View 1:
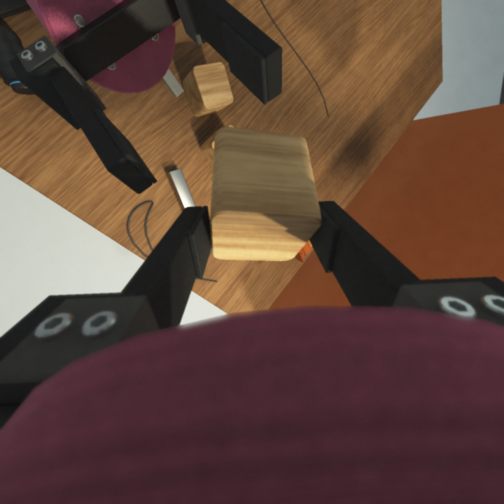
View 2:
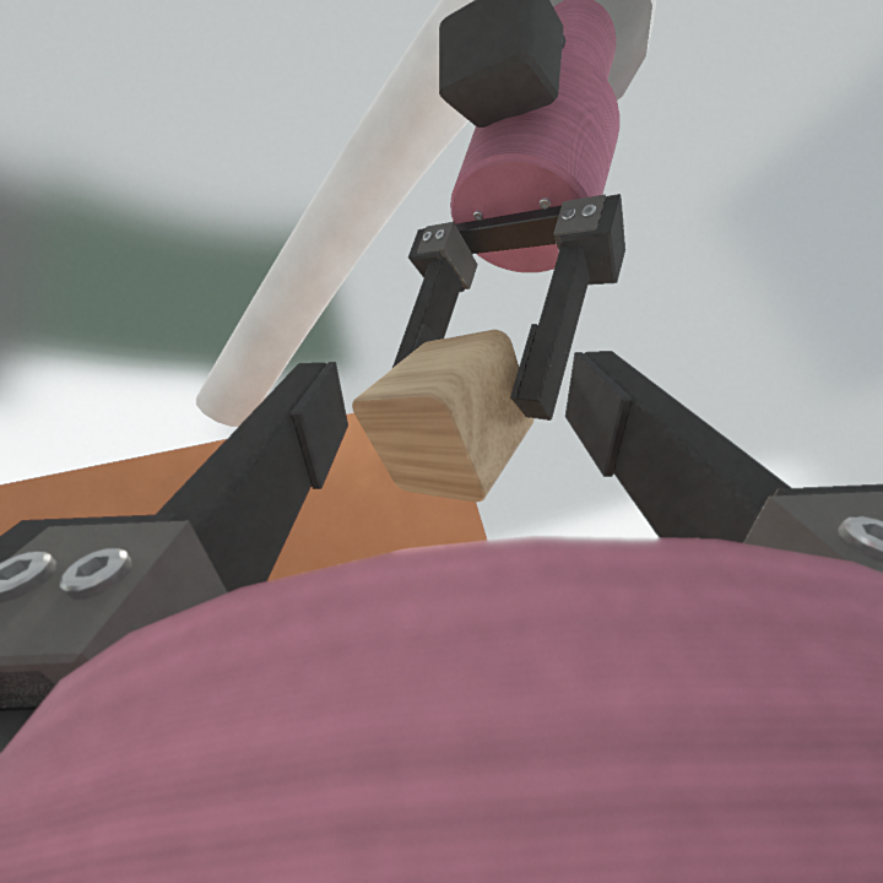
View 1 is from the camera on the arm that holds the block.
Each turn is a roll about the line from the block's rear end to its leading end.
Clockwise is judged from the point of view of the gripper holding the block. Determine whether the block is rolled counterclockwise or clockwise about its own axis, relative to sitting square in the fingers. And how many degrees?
Clockwise, 10 deg

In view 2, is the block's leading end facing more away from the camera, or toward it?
Toward
